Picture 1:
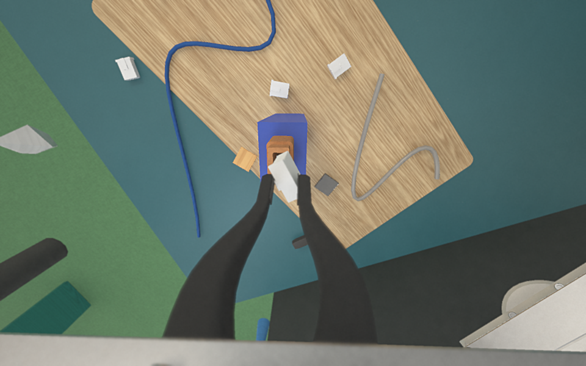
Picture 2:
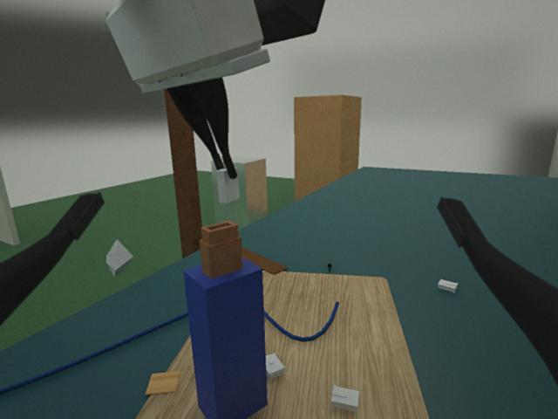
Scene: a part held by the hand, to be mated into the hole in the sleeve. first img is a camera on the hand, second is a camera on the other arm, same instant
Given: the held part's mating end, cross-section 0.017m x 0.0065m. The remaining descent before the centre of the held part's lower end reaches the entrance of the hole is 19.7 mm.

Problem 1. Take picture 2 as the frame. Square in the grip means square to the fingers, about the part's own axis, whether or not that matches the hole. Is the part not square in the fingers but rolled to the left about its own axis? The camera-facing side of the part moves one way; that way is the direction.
no
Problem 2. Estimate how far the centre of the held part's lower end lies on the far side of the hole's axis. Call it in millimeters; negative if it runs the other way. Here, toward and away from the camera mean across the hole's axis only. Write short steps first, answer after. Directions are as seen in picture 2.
Picture 2: leading end at [229, 200], hole at [219, 226]
Picture 1: leading end at [290, 167], hole at [278, 166]
Let g be the gap along the axis, d the offset away from picture 2's camera, and s the offset to the right in picture 2
s ≈ 8.5 mm
In picture 2 it looks 17.2 mm out along the axis: 0.95 g + 0.32 d - 0.01 s = 17.2
In picture 1 it looks 5.9 mm across the axis (right is positive): -0.98 d + 0.17 s = 5.9
Solving: g = 19.7 mm, d = -4.5 mm
Final answer: -4.5
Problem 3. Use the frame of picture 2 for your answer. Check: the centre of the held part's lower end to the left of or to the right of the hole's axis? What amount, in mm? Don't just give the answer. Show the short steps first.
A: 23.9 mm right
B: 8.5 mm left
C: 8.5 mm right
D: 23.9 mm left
Leading end at [229, 200], hole at [219, 226]
Gap along the axis ≈ 19.7 mm
Pushed straight in, it lands at [231, 227]
Its miss has a component of 11.9 px to the right
Scale that way ≈ 1.4 px/mm
Offset = 11.9 / 1.4 = 8.5 mm
Final answer: C
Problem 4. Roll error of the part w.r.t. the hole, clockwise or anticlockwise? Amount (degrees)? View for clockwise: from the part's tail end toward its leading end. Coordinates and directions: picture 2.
28° anticlockwise
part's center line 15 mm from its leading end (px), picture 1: [287, 176]
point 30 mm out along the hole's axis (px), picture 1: [273, 183]
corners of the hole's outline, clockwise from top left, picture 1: [272, 152], [284, 152], [284, 179], [273, 179]
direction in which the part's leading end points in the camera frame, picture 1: [0.08, -0.35, 0.93]
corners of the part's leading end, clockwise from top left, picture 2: [219, 203], [232, 198], [240, 198], [227, 203]
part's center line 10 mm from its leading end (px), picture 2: [228, 186]
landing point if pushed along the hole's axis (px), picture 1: [291, 158]
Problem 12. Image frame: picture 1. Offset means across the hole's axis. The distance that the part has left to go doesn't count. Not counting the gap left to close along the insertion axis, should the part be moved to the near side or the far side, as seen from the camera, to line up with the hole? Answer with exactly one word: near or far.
far
